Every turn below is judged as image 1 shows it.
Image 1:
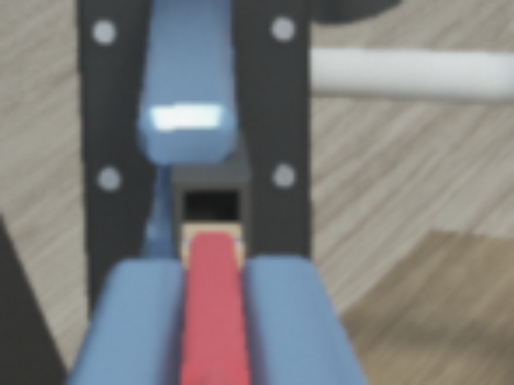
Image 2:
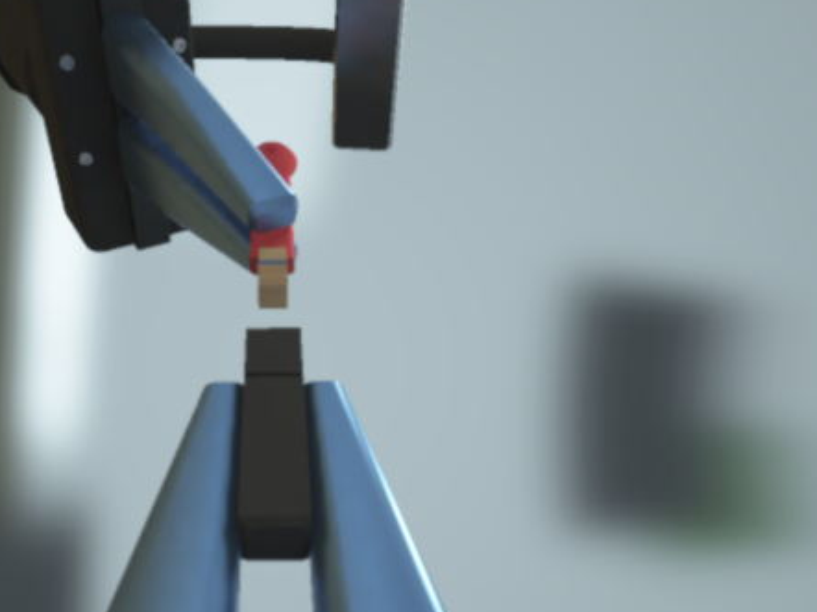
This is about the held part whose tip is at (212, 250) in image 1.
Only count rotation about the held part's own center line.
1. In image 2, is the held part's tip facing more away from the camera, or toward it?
Toward

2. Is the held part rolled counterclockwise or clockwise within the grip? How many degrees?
0 degrees
